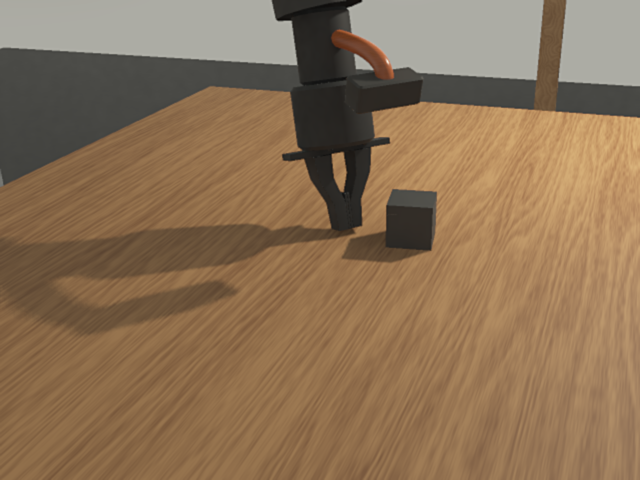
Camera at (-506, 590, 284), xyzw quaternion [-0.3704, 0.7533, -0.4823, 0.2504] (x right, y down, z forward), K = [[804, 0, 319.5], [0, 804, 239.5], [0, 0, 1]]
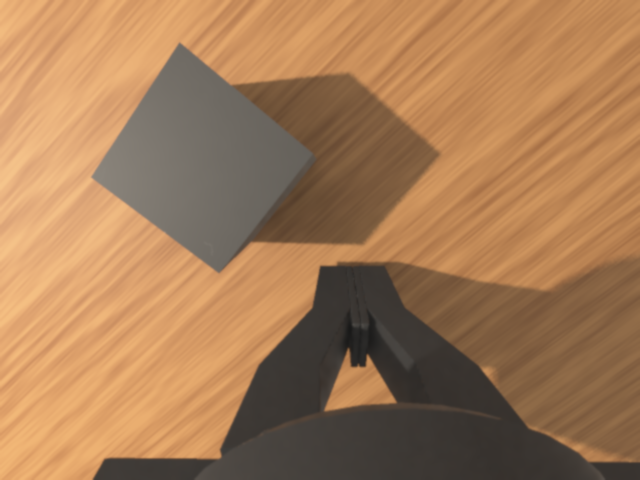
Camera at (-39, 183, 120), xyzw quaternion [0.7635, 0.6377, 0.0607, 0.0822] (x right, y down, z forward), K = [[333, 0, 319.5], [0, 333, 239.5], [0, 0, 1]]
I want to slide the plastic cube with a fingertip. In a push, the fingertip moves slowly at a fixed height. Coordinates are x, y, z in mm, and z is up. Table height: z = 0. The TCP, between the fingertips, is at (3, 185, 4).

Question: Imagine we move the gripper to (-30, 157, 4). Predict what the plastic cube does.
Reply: It slides, and turns clockwise by about 25° (seen from above).
